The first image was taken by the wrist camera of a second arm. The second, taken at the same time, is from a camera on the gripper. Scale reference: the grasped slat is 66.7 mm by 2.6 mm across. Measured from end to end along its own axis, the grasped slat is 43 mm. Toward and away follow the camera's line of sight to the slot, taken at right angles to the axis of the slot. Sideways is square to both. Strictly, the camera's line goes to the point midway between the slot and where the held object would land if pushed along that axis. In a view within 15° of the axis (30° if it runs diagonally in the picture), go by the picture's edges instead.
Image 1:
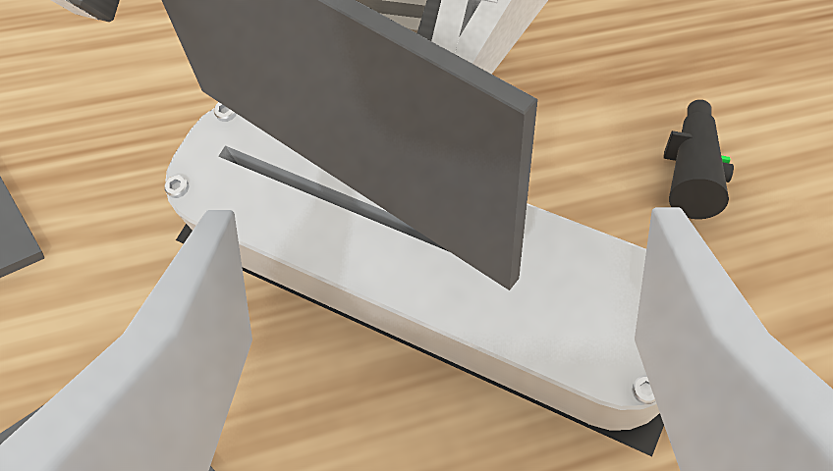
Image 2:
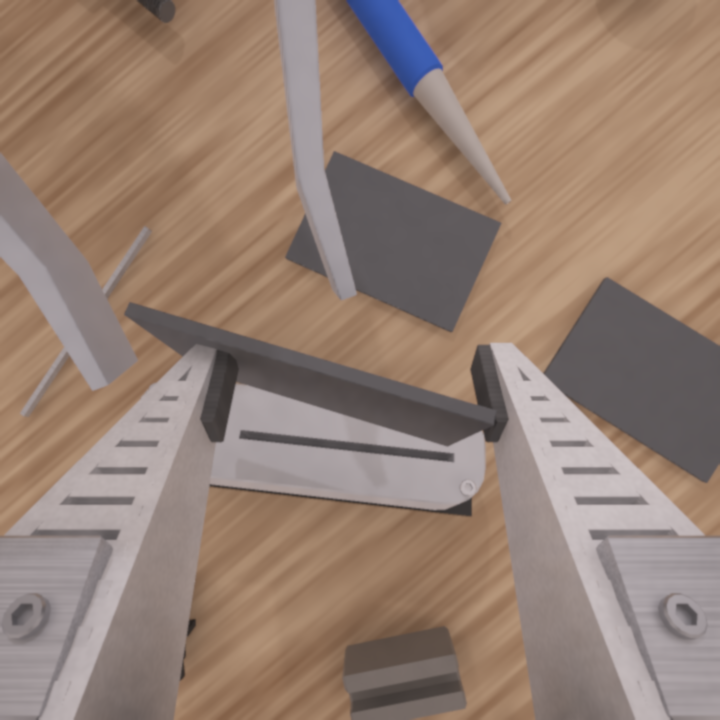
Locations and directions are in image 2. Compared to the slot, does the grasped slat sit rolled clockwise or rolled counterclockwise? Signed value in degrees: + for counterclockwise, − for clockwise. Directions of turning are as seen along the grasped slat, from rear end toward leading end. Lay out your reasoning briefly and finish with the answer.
Across its leading end, its midline runs from x=207, y=368 to x=447, y=441
Matched to the slot, that would run from x=200, y=391 to x=451, y=417
So it's rolled about 11° clockwise
Answer: -11
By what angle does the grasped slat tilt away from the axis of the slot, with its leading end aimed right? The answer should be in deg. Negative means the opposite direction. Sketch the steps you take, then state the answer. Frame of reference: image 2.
Leading end at x=324, y=404
30 mm back along its center line: x=311, y=378
If it were straight, that would be at x=315, y=361
The difference has a component of 2.9 px left
At about 5.0 px/mm, that's 2.9 / 5.0 = 0.6 mm
Its rear end leans asin(0.6 / 30) = 1° that way, so its leading end points right
Answer: 1
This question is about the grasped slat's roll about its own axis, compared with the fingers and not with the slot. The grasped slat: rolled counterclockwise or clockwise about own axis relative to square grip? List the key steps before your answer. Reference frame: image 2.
Across its leading end, its midline runs from x=207, y=368 to x=447, y=441
Square in the fingers, that would run from x=198, y=404 to x=451, y=403
So it's rolled about 17° clockwise
Answer: Clockwise
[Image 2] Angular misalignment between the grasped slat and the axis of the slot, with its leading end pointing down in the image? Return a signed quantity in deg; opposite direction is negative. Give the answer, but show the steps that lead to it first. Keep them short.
Leading end at x=324, y=404
30 mm back along its center line: x=311, y=378
If it were straight, that would be at x=315, y=361
The difference has a component of 16.9 px down in the image
At about 4.67 px/mm, that's 16.9 / 4.67 = 3.6 mm
Its rear end leans asin(3.6 / 30) = 7° that way, so its leading end points up in the image
Answer: -7
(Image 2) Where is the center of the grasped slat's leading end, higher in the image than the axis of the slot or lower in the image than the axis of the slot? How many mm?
Higher, 5.6 mm
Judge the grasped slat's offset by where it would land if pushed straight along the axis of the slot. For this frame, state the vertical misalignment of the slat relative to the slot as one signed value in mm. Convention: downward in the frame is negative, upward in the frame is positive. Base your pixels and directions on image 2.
+5.6 mm
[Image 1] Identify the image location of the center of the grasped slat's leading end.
x=347, y=178
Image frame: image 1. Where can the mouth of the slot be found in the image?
x=360, y=207
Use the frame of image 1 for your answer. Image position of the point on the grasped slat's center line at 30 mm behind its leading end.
x=318, y=55
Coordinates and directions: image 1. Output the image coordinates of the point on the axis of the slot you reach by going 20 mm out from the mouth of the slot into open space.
x=339, y=159
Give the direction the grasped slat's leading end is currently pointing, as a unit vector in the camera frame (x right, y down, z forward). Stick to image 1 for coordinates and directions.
[0.06, 0.49, 0.87]
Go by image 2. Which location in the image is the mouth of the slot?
x=346, y=445
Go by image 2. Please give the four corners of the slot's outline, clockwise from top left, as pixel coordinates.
x=240, y=429, x=454, y=453, x=454, y=462, x=238, y=438
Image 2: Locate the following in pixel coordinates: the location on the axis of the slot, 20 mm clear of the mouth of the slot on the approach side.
x=344, y=430
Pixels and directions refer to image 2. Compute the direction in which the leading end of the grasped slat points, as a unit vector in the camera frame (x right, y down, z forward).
[0.02, 0.26, 0.97]
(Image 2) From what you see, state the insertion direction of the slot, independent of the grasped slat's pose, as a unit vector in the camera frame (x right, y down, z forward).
[0.00, 0.37, 0.93]
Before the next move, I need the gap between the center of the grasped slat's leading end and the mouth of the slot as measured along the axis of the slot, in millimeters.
26.4 mm
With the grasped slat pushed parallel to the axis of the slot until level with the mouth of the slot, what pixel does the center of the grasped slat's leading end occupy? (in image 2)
x=329, y=428
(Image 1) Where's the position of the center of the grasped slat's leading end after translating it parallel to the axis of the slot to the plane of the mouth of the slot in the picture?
x=374, y=239
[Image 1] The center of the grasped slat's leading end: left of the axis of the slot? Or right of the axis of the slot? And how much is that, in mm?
Right, 0.1 mm
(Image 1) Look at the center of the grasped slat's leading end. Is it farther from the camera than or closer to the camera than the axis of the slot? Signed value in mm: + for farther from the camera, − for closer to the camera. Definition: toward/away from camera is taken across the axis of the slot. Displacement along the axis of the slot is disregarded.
-7.7
